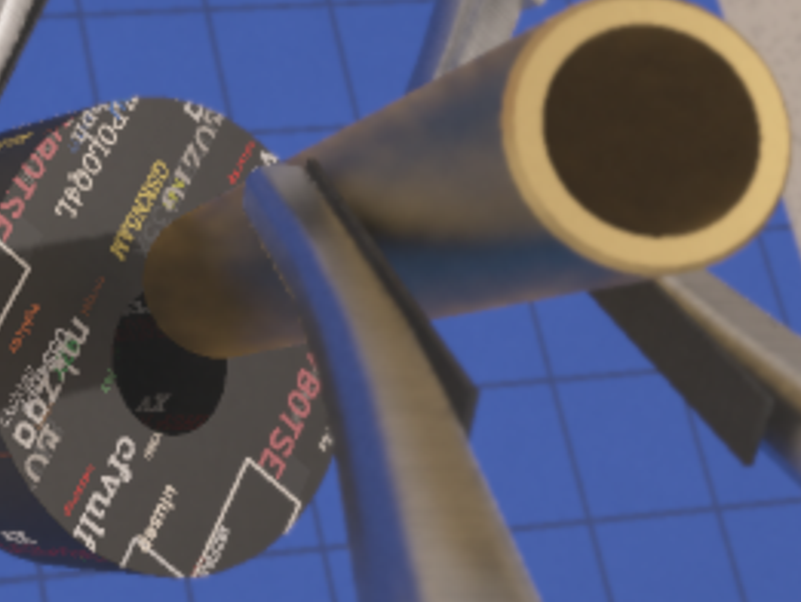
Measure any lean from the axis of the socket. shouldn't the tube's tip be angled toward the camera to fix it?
yes

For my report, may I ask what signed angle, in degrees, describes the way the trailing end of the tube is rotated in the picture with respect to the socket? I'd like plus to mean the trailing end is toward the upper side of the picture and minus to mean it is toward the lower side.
+3°

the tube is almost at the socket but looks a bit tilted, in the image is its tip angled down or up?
its tip is angled down.

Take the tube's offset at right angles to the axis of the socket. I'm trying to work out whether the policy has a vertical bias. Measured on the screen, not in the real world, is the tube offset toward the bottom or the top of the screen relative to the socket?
Top

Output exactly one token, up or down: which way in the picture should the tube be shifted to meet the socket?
down

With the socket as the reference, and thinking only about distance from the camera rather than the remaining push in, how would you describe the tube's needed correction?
Further from the camera

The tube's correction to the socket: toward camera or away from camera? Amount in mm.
Away from camera, 1 mm.

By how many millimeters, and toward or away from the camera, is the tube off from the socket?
1 mm toward the camera.
